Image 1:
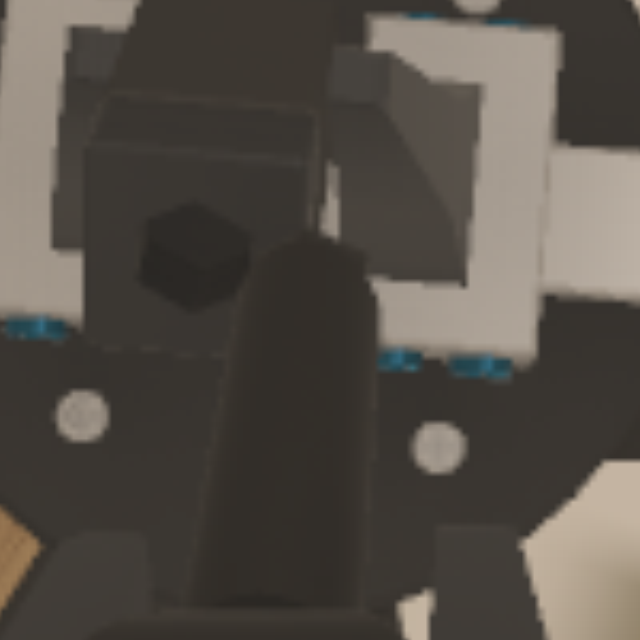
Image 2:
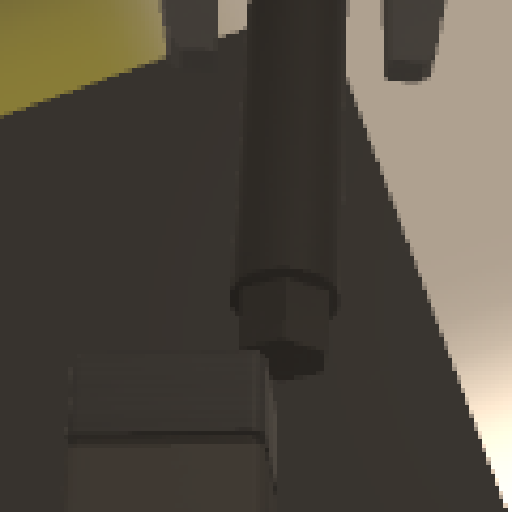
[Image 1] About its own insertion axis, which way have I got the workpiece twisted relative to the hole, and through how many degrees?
Counterclockwise, through 6 degrees.

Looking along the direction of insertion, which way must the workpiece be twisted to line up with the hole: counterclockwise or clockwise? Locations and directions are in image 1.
clockwise

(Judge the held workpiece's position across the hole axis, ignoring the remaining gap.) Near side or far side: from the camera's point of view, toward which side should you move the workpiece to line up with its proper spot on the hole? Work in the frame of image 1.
Far side

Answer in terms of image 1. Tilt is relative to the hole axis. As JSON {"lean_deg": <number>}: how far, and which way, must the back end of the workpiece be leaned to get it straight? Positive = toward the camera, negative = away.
{"lean_deg": -4}

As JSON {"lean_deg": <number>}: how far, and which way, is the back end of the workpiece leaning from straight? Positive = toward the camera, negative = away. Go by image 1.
{"lean_deg": 4}

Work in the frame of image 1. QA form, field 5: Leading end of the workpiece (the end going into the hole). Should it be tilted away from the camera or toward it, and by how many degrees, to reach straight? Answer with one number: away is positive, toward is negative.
-4°

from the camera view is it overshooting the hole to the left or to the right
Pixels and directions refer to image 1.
to the right

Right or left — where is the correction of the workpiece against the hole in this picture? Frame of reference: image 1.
Left
